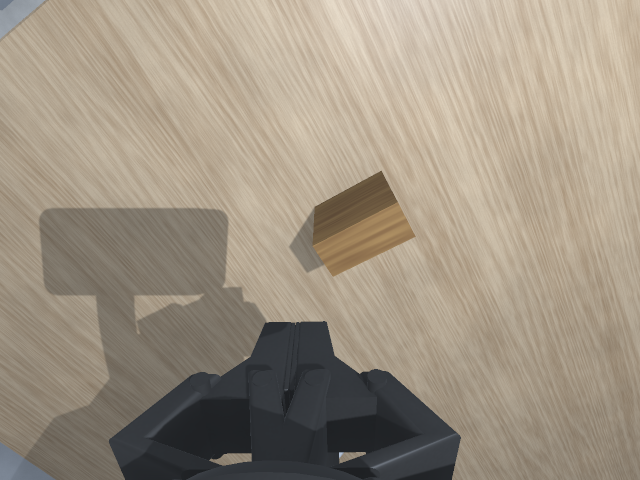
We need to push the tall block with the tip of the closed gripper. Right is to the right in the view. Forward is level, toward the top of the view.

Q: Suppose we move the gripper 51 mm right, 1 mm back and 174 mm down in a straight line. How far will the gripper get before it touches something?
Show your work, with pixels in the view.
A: Path of the gripper's tip: (297, 347) to (379, 183)
Height above the table: 182 mm to 7 mm
After 119 mm, a finger hits the tall block at (362, 228).
Answer: About 119 mm
